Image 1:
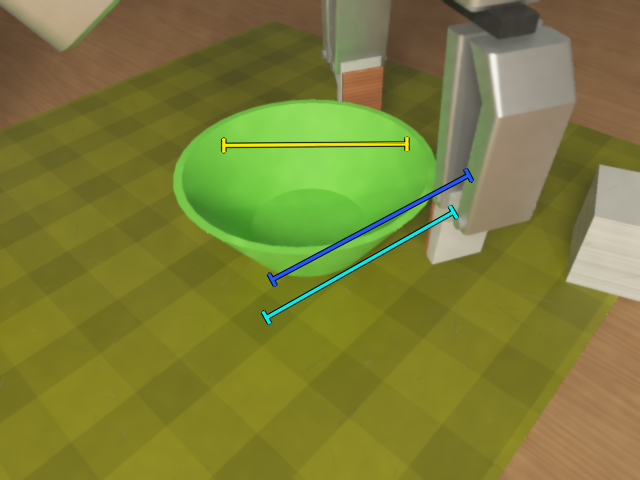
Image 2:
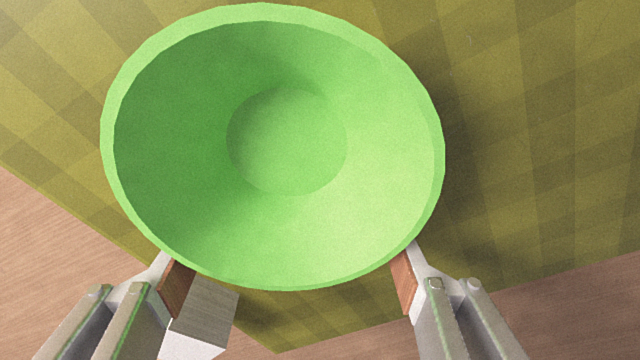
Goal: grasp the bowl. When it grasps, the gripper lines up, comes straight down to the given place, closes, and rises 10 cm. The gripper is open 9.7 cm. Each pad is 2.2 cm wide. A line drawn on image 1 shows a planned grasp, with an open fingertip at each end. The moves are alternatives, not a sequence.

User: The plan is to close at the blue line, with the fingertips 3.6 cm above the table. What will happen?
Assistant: It slips out as the fingers close.

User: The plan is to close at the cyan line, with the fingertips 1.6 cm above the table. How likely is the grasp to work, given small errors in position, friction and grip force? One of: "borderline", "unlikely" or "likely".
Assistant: unlikely
